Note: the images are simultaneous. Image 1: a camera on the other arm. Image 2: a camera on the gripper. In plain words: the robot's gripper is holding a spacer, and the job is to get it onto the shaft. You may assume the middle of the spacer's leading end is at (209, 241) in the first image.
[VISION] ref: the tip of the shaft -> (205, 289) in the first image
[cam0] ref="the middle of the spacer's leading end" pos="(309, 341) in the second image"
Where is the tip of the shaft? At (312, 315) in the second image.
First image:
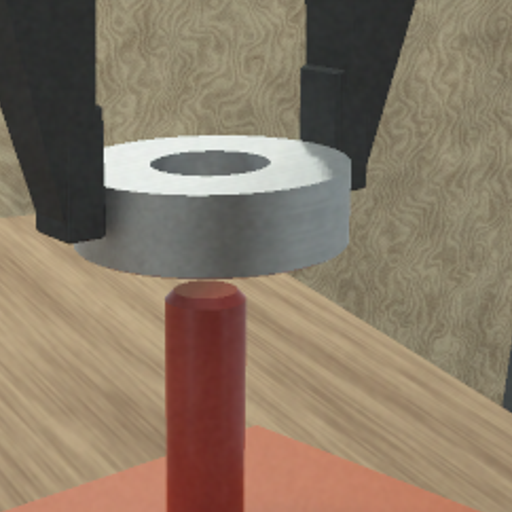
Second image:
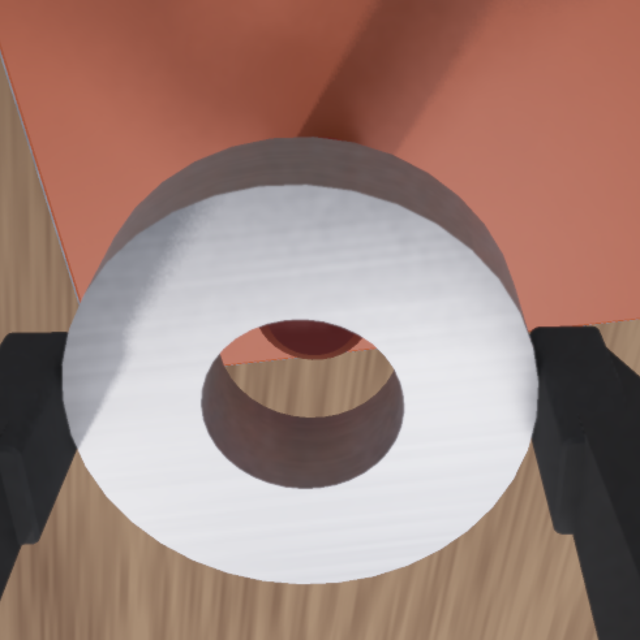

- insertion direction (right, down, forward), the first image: [0.03, 0.92, 0.39]
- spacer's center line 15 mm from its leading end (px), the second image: (304, 400)
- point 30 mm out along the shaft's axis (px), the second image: (301, 429)
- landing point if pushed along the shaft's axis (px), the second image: (313, 305)
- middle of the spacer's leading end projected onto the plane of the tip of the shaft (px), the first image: (209, 291)
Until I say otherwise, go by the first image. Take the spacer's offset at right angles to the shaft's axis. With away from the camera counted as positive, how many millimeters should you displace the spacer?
1.4 mm
